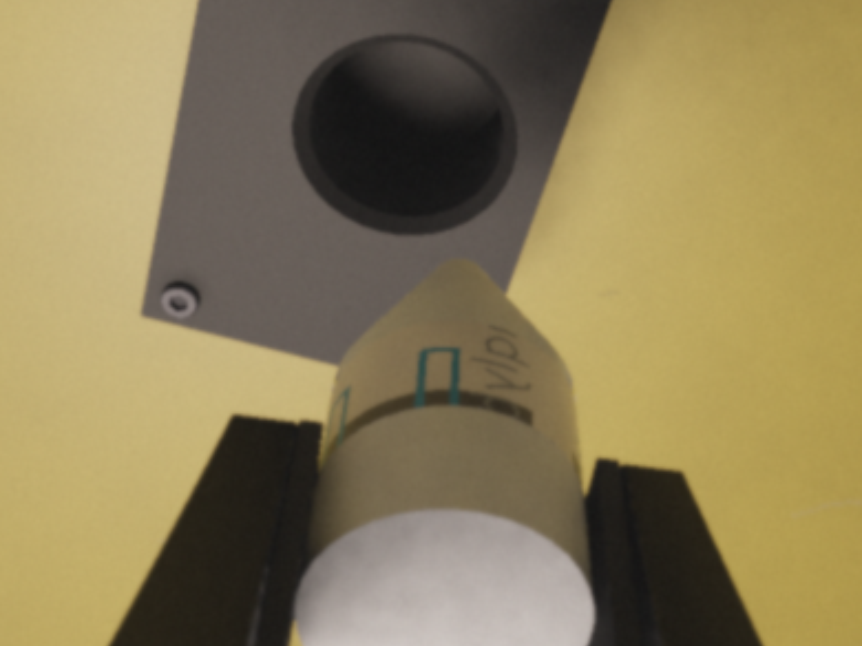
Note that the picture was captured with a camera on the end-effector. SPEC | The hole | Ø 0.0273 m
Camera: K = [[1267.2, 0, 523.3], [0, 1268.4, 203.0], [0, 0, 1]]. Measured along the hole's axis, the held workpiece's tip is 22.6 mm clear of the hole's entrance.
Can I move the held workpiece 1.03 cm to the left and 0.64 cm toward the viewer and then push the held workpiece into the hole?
No. Tilt the held workpiece's back end 3° to the left, pivoting on its tip. Then make that move, and slide it straight in.
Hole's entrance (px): [404, 139]
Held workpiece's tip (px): [459, 280]
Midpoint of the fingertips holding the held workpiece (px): [449, 496]
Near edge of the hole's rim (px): [419, 49]
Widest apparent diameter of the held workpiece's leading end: 53 px
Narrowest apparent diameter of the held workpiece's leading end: 44 px
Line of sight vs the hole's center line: 28°
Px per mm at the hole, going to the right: 7.3
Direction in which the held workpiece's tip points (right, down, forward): [-0.02, -0.51, 0.86]
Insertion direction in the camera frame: [0.03, -0.50, 0.87]
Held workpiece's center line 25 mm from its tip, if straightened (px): [442, 408]
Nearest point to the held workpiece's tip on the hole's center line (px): [384, 223]
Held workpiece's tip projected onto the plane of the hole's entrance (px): [470, 192]
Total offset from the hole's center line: 1.21 cm
